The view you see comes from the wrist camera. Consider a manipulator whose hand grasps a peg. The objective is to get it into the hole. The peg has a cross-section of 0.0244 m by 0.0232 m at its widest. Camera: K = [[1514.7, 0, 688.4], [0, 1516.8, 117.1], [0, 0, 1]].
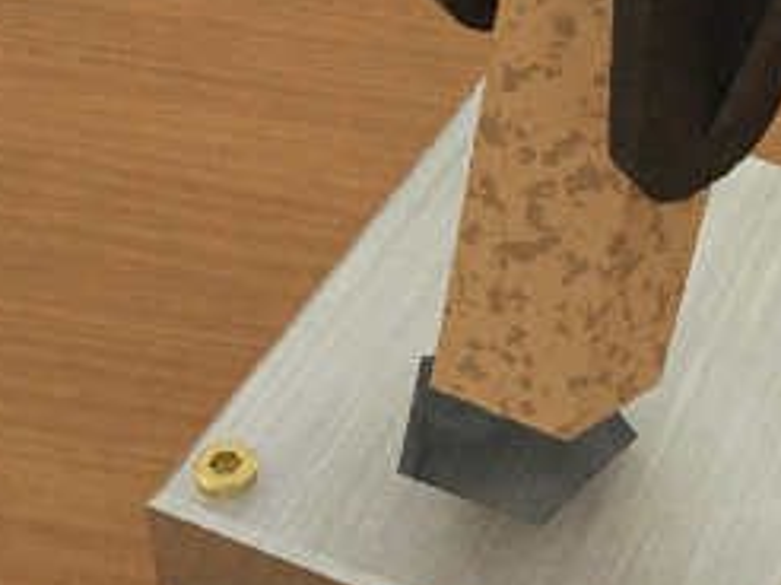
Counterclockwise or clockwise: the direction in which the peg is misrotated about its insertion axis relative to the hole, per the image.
clockwise
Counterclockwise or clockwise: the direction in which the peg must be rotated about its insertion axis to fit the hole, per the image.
counterclockwise
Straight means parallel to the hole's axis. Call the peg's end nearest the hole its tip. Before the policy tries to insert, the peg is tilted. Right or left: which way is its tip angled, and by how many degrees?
Left, 5 degrees
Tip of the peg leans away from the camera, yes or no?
No
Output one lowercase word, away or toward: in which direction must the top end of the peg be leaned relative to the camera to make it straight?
toward
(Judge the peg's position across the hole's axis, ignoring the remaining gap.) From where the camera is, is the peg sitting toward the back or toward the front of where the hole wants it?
back
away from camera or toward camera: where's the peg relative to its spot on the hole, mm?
away from camera, 1.8 mm
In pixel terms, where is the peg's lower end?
(538, 370)
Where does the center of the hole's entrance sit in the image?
(512, 423)
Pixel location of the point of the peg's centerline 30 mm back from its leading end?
(592, 117)
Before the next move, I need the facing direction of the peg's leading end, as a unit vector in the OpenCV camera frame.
[-0.22, 0.88, 0.42]
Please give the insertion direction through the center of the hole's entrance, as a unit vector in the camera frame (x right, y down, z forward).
[-0.14, 0.77, 0.62]
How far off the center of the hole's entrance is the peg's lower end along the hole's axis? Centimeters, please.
0.66 cm
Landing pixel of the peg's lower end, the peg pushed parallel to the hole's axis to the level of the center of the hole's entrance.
(533, 411)
